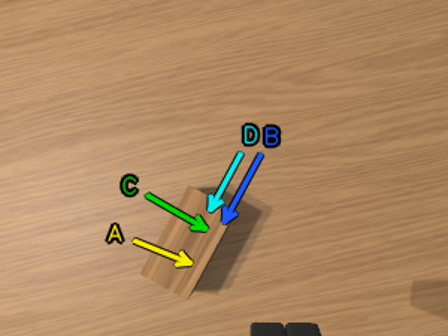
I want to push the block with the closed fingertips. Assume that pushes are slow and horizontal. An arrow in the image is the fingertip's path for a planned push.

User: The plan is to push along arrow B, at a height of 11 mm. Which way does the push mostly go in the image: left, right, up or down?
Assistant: down

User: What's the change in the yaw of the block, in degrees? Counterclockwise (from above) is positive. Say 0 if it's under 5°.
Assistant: -10
